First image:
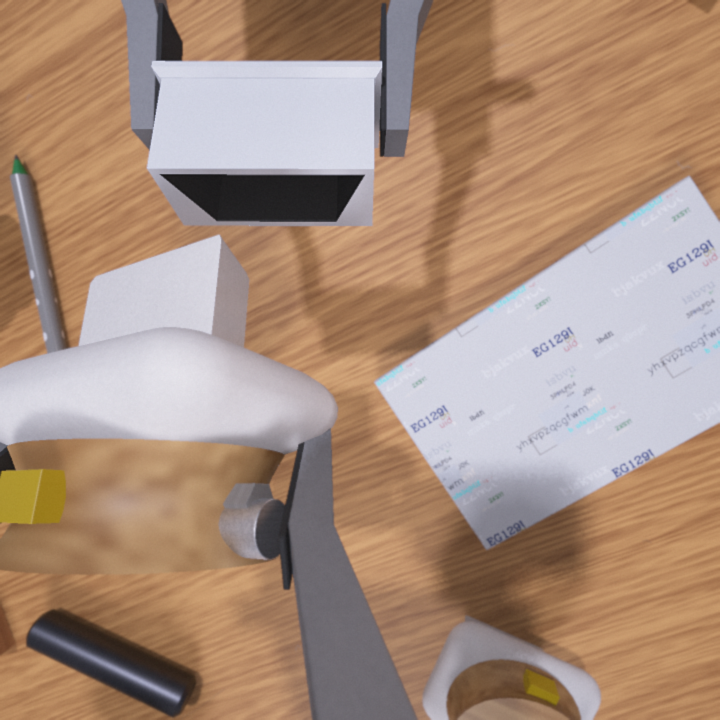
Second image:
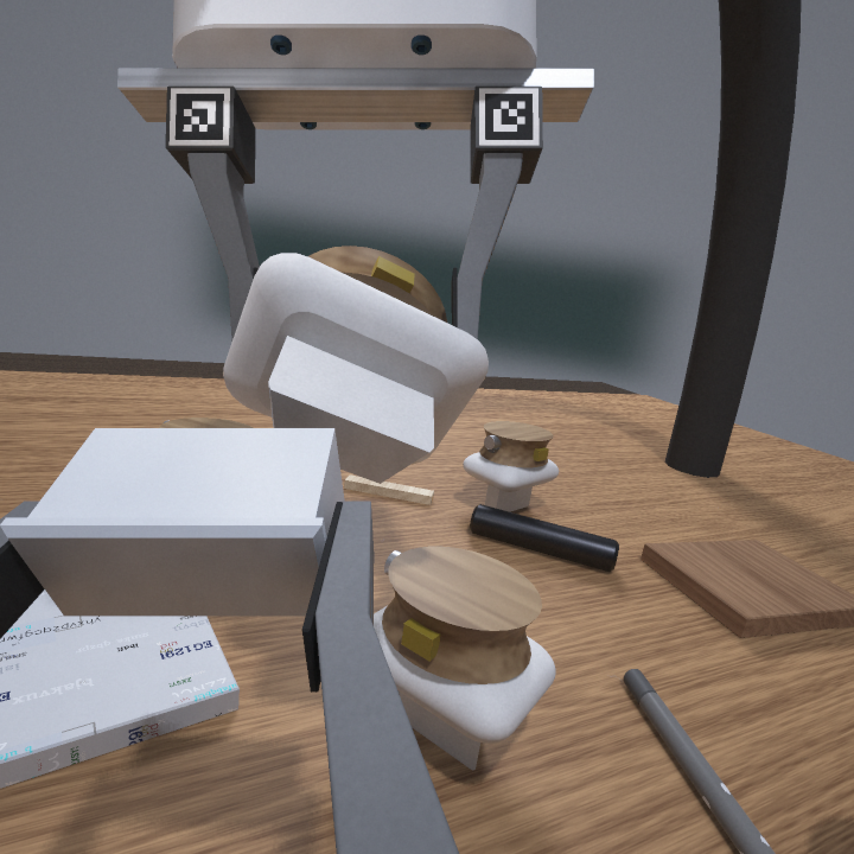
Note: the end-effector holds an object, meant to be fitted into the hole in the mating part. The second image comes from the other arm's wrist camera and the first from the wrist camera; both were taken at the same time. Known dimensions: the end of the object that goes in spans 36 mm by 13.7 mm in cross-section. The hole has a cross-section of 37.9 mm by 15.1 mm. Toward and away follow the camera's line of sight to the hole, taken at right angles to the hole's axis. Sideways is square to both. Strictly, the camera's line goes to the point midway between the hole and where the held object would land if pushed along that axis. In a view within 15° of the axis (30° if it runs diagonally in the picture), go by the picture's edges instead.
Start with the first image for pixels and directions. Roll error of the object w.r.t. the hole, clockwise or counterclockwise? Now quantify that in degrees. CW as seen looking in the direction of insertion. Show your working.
Across its leading end, its midline runs from [152, 257] to [204, 284]
Matched to the hole, that would run from [166, 255] to [191, 286]
So it's rolled about 28° counterclockwise
So: counterclockwise, 28°

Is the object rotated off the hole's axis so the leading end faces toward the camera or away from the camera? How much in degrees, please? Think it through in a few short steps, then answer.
If it were straight, the object would be seen about 64° from end-on
It's seen about 64° from end-on
Its back end leans 64 - 64 = 0°
So: 0°

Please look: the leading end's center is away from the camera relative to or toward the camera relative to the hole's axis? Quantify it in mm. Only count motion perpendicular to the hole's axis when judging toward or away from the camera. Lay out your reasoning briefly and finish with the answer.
The first image: leading end at [179, 271], hole at [270, 199]
The second image: leading end at [341, 444], hole at [227, 467]
Let g be the gap along the axis, d the offset away from the first image's camera, and s the offset to the right in the first image
s ≈ -15.7 mm
In the first image it looks 16.2 mm out along the axis: 0.82 g + 0.57 d + 0.06 s = 16.2
In the second image it looks 12.1 mm out along the axis: 0.72 g - 0.47 d - 0.51 s = 12.1
Solving: g = 13.1 mm, d = 11.3 mm
So: away, 11.3 mm

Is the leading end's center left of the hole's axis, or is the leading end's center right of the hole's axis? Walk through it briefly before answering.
Leading end at [179, 271], hole at [270, 199]
Gap along the axis ≈ 13.0 mm
Pushed straight in, it lands at [187, 216]
Its miss has a component of 81.2 px left
Scale that way ≈ 5.16 px/mm
Offset = 81.2 / 5.16 = 15.7 mm
So: left
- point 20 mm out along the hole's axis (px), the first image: [263, 291]
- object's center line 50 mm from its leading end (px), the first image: [145, 534]
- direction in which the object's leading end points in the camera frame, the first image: [0.01, -0.96, 0.28]
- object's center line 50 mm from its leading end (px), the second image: [363, 328]
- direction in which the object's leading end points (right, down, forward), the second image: [0.00, 0.63, -0.78]
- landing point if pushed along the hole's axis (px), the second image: [332, 489]
